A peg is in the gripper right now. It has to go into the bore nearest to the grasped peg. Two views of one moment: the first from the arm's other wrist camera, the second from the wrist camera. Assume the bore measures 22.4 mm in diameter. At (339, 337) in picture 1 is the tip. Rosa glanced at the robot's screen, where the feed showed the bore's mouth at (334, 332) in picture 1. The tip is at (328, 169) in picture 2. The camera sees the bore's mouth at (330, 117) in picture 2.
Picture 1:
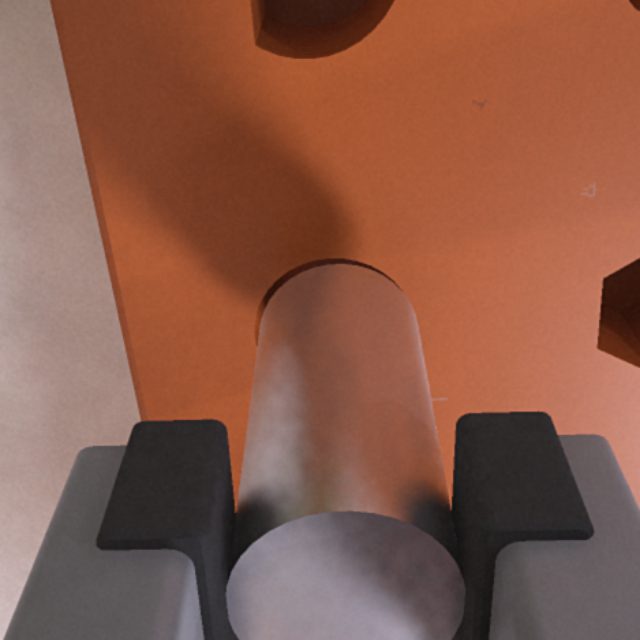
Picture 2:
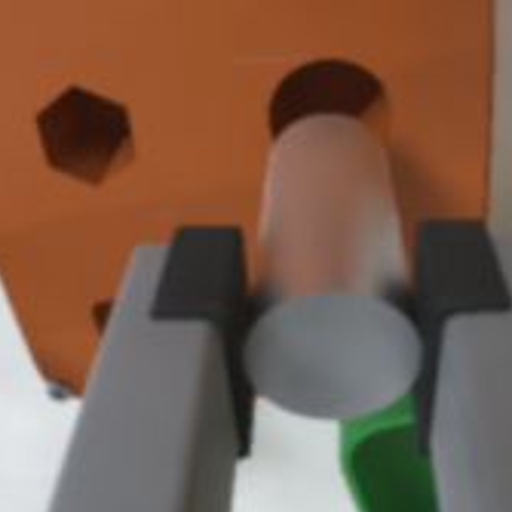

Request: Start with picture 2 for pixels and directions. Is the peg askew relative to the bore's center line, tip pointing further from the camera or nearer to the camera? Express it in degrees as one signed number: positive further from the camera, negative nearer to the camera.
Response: 0.5
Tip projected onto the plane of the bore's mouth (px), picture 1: (338, 301)
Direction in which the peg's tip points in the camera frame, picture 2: [0.00, -0.50, 0.87]
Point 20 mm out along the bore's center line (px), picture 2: (332, 171)
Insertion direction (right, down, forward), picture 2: [0.00, -0.51, 0.86]
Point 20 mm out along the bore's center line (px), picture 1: (335, 410)
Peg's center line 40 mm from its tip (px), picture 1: (344, 552)
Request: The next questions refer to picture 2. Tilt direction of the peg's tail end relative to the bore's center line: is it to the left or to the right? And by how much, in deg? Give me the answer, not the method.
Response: 0.0°
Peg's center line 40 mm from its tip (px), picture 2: (331, 324)
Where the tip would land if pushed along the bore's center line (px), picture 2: (327, 142)
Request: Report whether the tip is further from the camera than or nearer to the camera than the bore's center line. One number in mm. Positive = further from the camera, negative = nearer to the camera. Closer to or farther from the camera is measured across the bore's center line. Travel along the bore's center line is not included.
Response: 5
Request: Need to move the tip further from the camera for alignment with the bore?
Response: No
